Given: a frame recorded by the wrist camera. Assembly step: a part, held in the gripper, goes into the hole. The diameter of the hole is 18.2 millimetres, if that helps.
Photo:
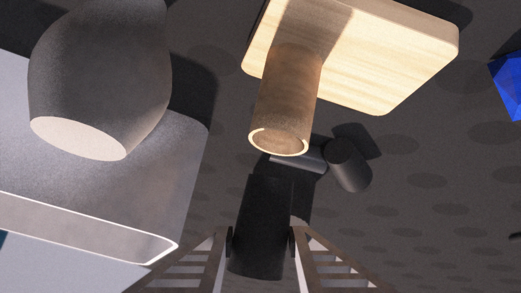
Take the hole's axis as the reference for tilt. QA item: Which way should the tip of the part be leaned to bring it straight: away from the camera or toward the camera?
The tip should be leaned 20° away from the camera.
